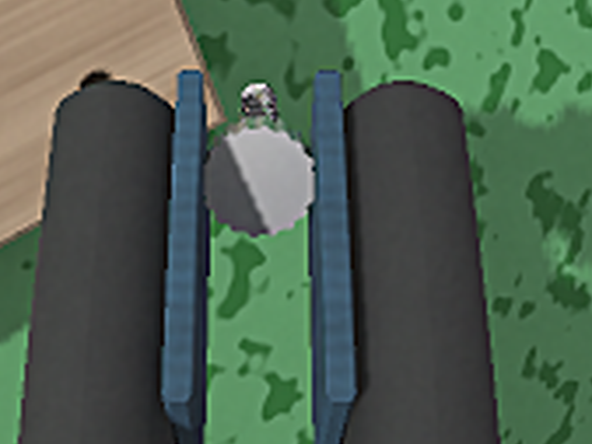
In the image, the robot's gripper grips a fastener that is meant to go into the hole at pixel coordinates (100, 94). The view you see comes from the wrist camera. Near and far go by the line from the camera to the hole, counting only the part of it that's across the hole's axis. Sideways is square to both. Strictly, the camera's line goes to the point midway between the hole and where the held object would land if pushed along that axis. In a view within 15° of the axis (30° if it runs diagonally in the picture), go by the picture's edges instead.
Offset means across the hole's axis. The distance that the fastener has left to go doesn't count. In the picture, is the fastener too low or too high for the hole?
It's too high in the picture.
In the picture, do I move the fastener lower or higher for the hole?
Move it lower in the picture.
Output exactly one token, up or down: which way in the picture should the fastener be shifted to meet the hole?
down
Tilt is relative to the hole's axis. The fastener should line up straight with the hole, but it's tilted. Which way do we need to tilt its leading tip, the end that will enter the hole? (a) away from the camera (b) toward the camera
b
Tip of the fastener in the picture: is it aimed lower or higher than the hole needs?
higher
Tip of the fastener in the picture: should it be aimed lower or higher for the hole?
lower
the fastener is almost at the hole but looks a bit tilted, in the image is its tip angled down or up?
its tip is angled up.
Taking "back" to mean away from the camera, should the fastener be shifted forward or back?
forward
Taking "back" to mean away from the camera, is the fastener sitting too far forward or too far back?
too far back
